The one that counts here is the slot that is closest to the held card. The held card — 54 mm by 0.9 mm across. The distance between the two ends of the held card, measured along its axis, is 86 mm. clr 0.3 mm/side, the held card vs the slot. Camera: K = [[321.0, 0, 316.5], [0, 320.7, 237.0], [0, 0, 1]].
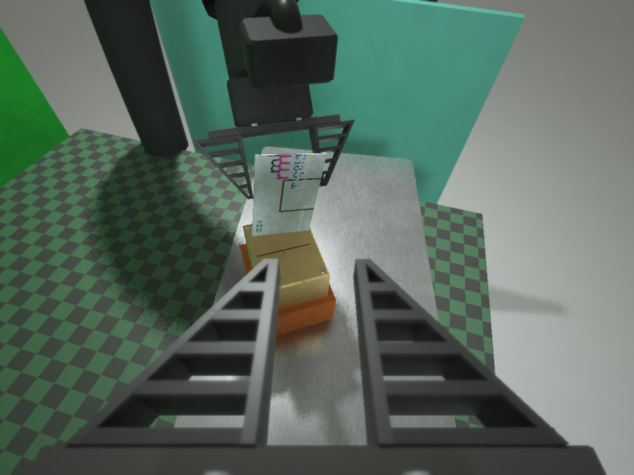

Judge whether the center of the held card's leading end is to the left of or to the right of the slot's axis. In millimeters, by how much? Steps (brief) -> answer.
Tip at (281, 233), slot at (283, 250)
Gap along the axis ≈ 24.4 mm
Pushed straight in, it lands at (282, 248)
Its miss has a component of 1.6 px to the left
Scale that way ≈ 1.02 px/mm
Offset = 1.6 / 1.02 = 1.6 mm
Answer: 1.6 mm left

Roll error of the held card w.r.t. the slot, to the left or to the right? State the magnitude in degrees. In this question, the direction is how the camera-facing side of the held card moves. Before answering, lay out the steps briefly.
Across its tip, its midline runs from (253, 235) to (307, 230)
Matched to the slot, that would run from (253, 236) to (307, 229)
So it's rolled about 1° to the left
Answer: 1° left

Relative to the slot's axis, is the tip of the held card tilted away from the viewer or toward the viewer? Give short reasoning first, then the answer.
Tip at (281, 233)
50 mm back along its center line: (286, 191)
If it were straight, that would be at (278, 193)
The difference has a component of 1.7 px away from the viewer
At about 0.85 px/mm, that's 1.7 / 0.85 = 2.0 mm
Its upper end leans asin(2.0 / 50) = 2° that way, so its tip points toward the viewer
Answer: Toward

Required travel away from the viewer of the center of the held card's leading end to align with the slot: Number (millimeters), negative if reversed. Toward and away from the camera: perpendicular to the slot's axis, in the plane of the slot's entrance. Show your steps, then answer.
Tip at (281, 233), slot at (283, 250)
Gap along the axis ≈ 24.4 mm
Pushed straight in, it lands at (282, 248)
Its miss has a component of 1.5 px away from the viewer
Scale that way ≈ 0.81 px/mm
Offset = 1.5 / 0.81 = 1.9 mm
Answer: -1.9
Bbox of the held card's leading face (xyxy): [253, 229, 307, 236]
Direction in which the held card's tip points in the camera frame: [-0.18, 0.66, 0.73]
